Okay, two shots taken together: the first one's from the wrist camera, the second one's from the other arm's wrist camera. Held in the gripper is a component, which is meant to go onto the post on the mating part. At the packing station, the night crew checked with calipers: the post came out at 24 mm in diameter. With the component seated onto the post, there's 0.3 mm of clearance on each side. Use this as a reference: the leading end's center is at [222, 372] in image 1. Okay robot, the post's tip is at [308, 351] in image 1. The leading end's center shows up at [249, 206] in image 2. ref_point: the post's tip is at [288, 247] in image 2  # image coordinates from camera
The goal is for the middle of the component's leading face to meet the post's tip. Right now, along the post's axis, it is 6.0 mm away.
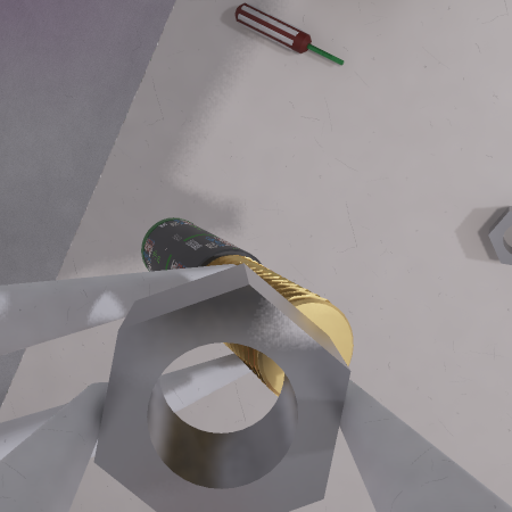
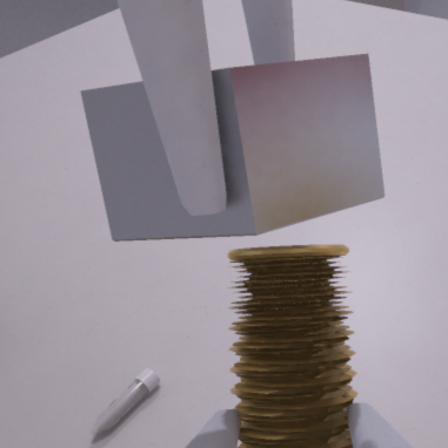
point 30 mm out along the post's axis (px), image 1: [384, 408]
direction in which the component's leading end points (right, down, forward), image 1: [-0.05, -0.08, 1.00]
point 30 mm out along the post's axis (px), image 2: [281, 93]
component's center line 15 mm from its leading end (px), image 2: [234, 110]
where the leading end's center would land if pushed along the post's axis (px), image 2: [251, 244]
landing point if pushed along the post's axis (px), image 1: [213, 362]
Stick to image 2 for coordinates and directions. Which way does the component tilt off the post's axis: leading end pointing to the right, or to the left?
right
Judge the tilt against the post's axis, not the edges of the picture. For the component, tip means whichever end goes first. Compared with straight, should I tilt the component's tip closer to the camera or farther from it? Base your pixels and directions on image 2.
Closer to the camera.
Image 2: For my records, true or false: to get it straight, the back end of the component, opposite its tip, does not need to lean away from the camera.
False
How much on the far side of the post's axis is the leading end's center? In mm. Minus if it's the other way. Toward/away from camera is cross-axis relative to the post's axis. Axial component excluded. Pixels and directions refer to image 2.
-20.8
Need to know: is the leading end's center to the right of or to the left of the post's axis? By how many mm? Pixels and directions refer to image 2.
6.3 mm left
